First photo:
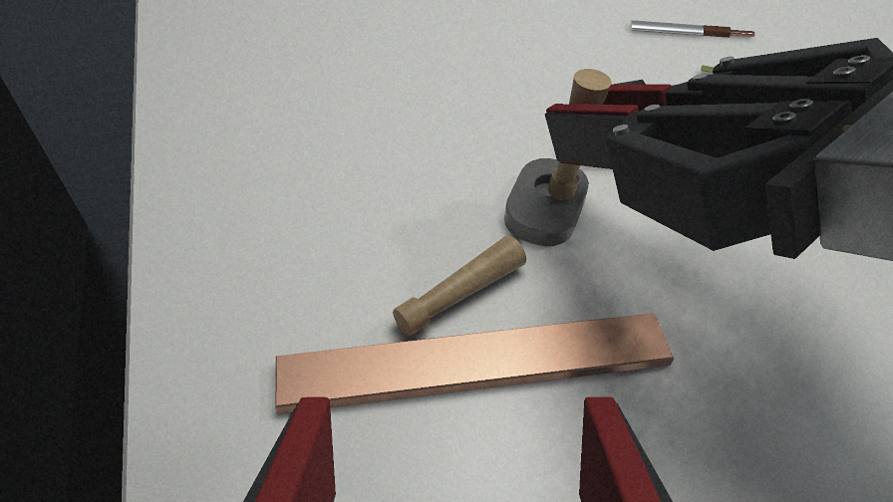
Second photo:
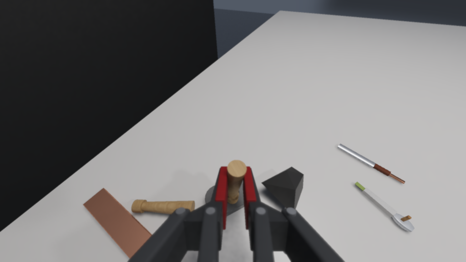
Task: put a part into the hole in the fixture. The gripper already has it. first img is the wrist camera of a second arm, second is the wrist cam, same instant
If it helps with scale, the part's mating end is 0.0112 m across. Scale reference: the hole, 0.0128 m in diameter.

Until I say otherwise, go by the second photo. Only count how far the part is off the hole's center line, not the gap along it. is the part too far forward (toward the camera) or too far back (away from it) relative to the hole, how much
too far forward, 6.2 mm

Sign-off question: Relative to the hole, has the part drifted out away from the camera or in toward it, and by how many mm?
In toward the camera, 6.2 mm

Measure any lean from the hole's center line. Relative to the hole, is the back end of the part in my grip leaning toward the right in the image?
Yes

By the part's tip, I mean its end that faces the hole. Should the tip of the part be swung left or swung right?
It should be swung right.

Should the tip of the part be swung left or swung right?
It should be swung right.
